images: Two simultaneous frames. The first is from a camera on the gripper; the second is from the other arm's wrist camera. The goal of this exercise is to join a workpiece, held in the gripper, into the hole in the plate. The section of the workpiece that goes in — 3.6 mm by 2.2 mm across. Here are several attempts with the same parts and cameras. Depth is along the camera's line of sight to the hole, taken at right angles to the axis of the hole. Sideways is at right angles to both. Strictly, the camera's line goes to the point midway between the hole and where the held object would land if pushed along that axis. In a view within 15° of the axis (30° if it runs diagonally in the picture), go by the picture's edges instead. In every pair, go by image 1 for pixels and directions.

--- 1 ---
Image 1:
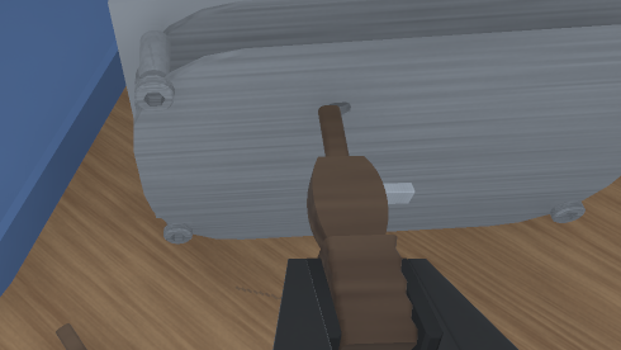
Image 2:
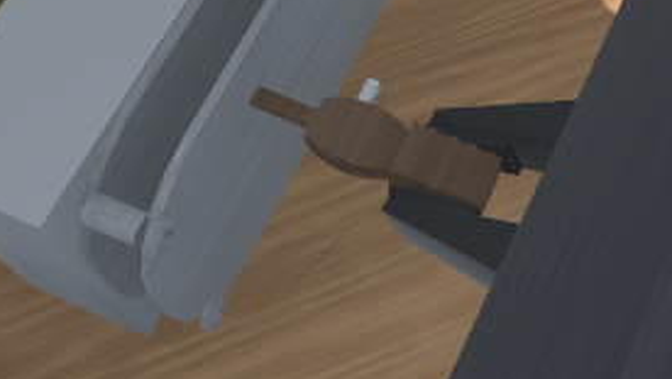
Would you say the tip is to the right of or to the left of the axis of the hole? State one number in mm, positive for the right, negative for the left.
-1
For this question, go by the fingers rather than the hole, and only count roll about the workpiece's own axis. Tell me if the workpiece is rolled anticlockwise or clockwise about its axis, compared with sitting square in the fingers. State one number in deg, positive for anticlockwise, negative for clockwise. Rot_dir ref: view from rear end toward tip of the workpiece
-0.1
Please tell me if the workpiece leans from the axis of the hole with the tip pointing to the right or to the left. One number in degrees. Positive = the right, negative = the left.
0.5
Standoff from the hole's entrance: 0 mm

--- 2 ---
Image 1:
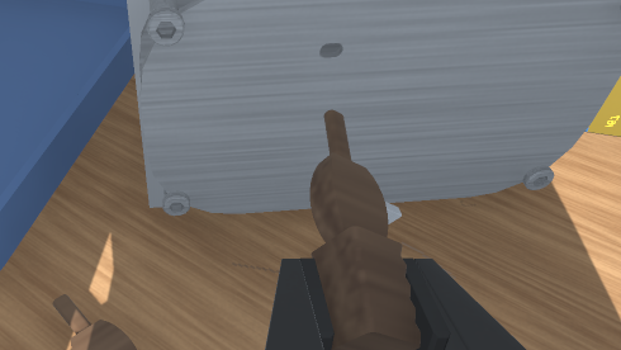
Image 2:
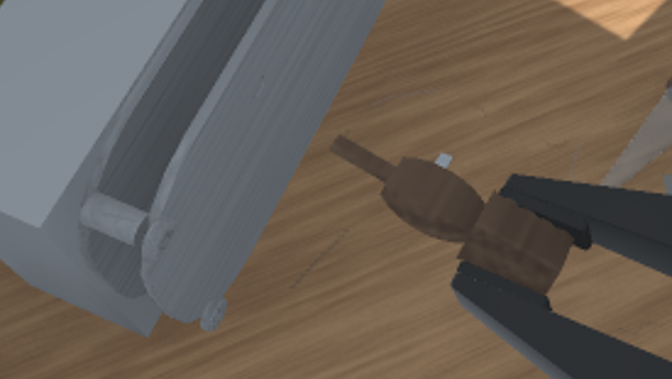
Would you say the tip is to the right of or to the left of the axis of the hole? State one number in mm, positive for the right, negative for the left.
-4
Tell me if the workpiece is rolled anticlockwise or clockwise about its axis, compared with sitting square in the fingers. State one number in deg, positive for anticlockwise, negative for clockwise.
-31.8
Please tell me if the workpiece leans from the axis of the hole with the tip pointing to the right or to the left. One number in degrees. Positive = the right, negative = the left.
9.0
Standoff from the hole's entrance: 15 mm

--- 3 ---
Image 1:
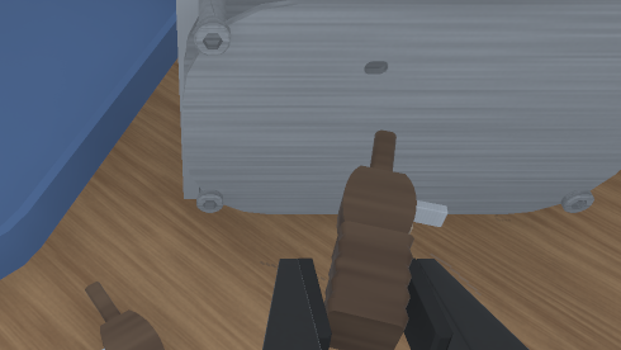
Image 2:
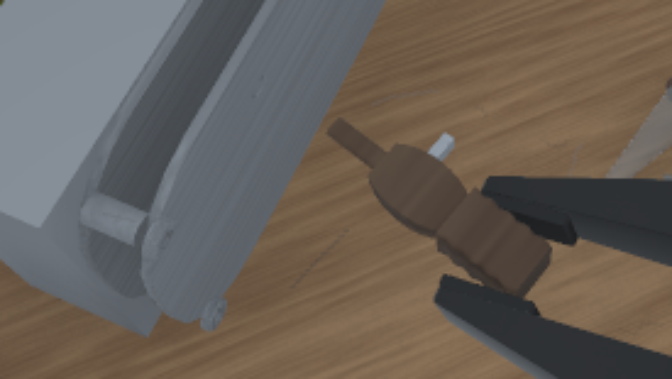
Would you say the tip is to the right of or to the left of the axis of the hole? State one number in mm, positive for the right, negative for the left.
-2
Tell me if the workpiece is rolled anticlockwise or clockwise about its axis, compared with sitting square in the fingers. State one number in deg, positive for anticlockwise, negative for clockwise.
-0.4
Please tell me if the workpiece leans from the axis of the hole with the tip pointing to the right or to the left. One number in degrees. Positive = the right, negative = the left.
13.3
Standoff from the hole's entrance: 13 mm

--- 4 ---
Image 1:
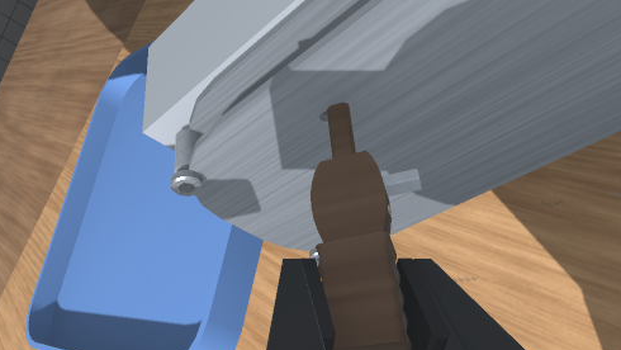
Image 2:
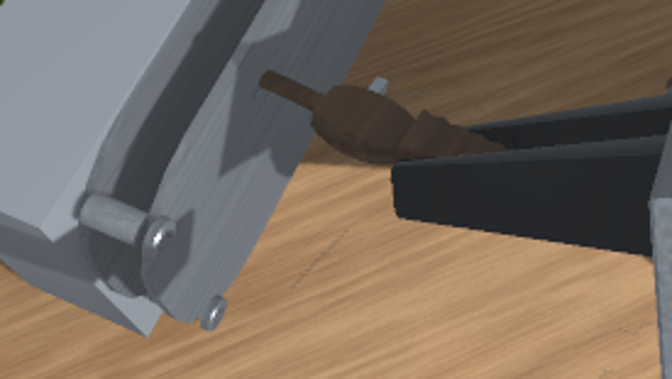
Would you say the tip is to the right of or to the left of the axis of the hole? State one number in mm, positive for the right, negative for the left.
1
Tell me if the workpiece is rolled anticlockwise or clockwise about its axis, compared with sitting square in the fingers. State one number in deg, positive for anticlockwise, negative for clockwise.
24.9
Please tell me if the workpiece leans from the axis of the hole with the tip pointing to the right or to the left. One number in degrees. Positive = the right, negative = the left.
1.3
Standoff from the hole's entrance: 0 mm

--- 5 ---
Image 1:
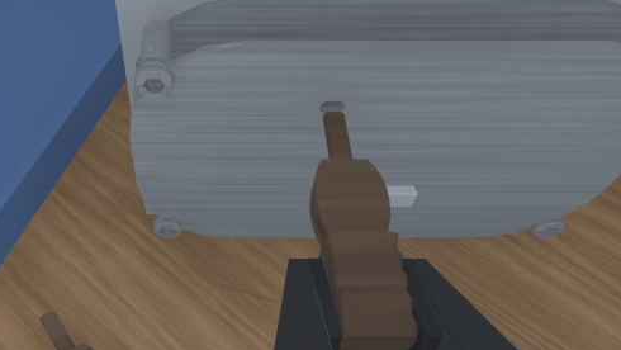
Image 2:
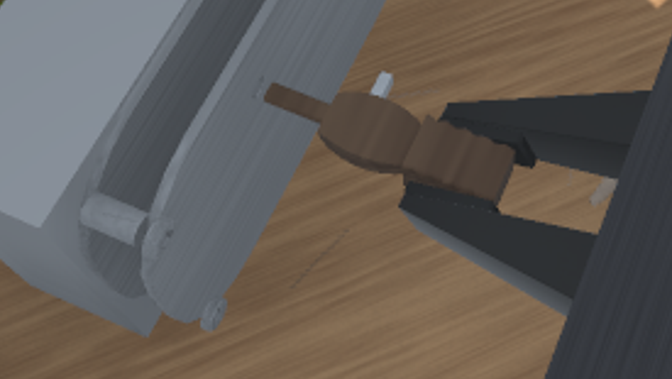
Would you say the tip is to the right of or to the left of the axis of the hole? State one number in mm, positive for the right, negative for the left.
0
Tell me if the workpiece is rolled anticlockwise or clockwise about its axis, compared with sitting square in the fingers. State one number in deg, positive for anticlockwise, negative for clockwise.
0.0
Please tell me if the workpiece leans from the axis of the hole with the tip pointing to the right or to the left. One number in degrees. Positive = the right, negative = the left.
0.0
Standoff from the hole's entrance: 2 mm
